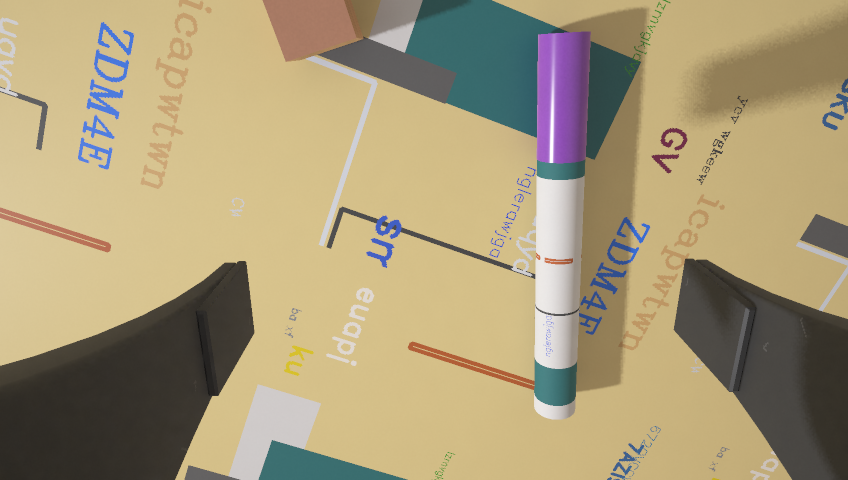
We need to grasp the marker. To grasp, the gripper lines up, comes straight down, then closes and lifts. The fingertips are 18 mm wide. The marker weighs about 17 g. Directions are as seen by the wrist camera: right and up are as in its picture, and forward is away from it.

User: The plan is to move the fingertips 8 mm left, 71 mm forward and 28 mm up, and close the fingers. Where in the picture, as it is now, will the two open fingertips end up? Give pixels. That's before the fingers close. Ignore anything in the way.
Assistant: (290, 196) and (563, 195)

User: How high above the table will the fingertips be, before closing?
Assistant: 5 mm

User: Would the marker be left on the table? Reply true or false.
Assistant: true
